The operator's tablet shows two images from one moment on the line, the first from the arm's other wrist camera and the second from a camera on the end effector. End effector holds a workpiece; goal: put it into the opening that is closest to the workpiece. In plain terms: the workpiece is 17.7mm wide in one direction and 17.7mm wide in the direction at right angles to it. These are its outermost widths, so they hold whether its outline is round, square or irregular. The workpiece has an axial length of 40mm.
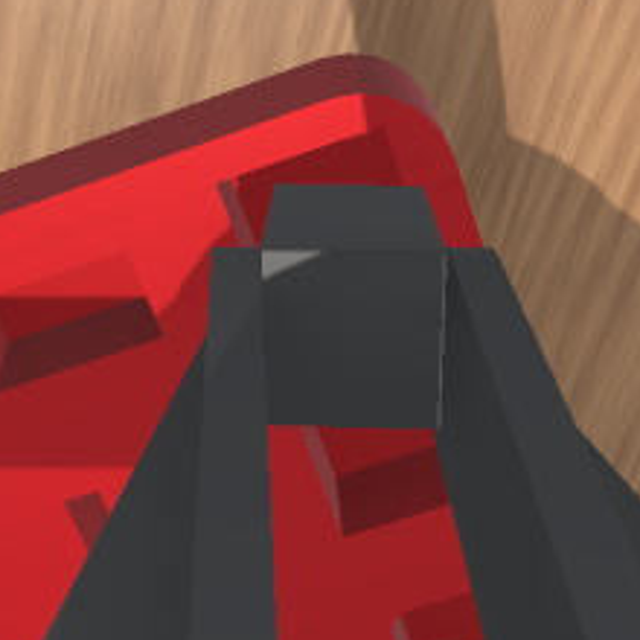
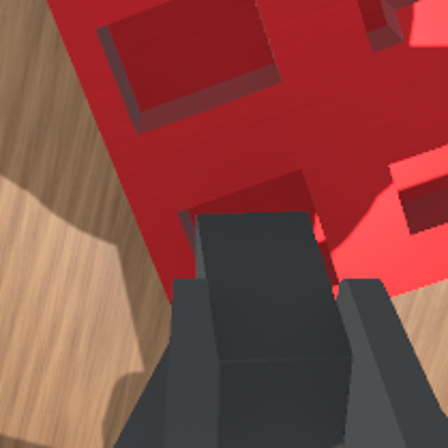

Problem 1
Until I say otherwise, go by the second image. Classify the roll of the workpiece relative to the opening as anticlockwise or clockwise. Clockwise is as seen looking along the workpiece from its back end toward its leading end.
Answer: Clockwise
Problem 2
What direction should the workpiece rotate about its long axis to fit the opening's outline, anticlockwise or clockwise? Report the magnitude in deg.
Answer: Anticlockwise, 20 degrees
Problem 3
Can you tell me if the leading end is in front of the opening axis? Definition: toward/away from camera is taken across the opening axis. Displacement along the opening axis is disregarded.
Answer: Yes
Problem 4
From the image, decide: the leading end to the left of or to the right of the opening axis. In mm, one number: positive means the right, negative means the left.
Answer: -2
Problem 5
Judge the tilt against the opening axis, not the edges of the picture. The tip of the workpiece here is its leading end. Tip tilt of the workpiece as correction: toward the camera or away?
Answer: As correction, the tip should be tilted 11° away from the camera.
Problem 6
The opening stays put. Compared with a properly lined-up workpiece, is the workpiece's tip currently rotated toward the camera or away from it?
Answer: The tip is rotated 11° toward the camera.
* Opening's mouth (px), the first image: (327, 232)
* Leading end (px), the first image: (347, 256)
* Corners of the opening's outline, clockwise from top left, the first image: (215, 183), (383, 125), (435, 279), (274, 333)
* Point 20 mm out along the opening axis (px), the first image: (337, 296)
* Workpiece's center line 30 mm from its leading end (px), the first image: (349, 316)
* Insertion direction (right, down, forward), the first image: [0.00, -0.40, 0.92]
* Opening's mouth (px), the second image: (259, 248)
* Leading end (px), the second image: (249, 259)
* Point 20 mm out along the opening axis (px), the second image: (267, 294)
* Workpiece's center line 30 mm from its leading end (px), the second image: (273, 369)
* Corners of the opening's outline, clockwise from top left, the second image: (177, 212), (301, 168), (340, 284), (220, 324)
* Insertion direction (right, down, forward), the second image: [0.00, -0.40, 0.92]
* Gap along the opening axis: 7 mm
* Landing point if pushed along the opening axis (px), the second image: (247, 245)
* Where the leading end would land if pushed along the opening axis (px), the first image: (343, 236)
